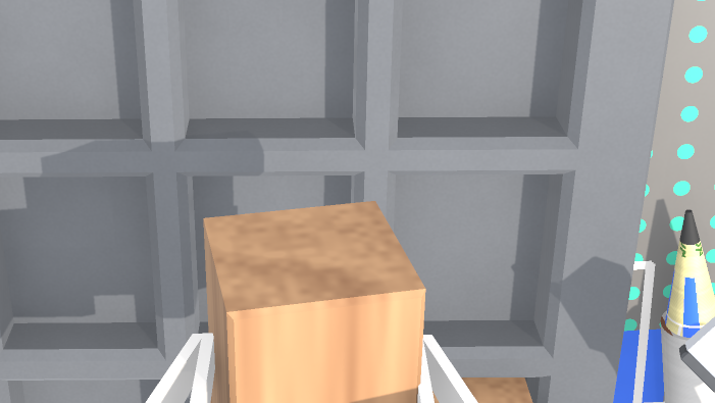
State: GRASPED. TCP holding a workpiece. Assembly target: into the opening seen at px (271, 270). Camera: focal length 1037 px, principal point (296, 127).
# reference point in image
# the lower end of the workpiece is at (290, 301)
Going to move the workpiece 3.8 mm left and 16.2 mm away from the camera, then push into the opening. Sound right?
Not yet. Swing the workpiece's back end 11° left, pivoting on its leading end. Then make that move, and guide it straight in.

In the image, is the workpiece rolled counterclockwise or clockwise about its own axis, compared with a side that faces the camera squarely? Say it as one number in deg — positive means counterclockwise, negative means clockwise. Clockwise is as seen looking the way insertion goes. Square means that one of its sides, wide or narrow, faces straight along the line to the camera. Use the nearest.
-16
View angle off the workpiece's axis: 35°
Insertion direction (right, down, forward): [-0.01, -0.41, 0.91]
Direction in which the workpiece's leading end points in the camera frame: [-0.20, -0.40, 0.89]
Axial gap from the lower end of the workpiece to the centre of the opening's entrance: 36.4 mm
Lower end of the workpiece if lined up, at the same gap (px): (268, 373)
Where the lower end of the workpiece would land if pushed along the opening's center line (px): (290, 205)
